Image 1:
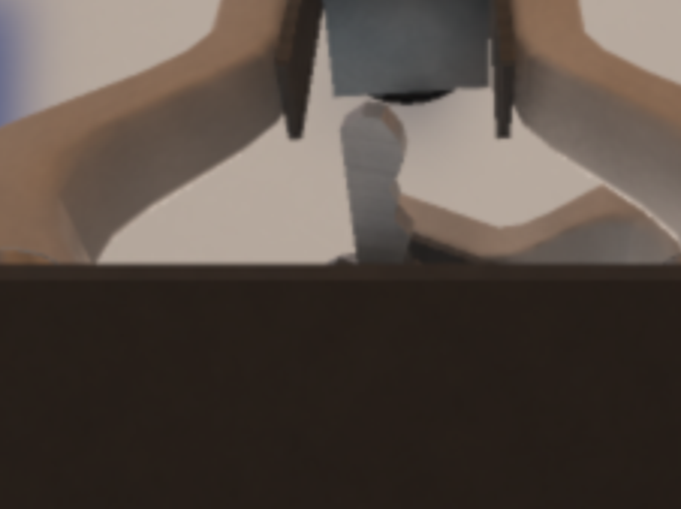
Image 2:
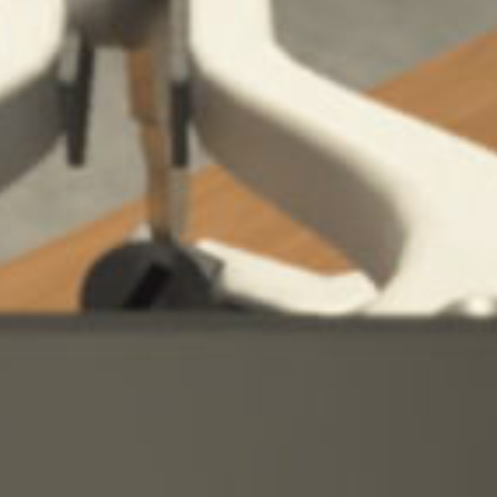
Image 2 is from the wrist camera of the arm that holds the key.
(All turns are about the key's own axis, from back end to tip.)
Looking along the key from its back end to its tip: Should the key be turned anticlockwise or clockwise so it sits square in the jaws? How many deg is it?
13° anticlockwise
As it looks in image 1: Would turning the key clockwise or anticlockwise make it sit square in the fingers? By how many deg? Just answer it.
13° clockwise
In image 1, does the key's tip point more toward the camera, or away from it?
Toward
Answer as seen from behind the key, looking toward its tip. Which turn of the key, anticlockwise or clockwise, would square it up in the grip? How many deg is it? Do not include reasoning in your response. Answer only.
13° anticlockwise
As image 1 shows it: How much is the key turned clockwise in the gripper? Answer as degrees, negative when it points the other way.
-13
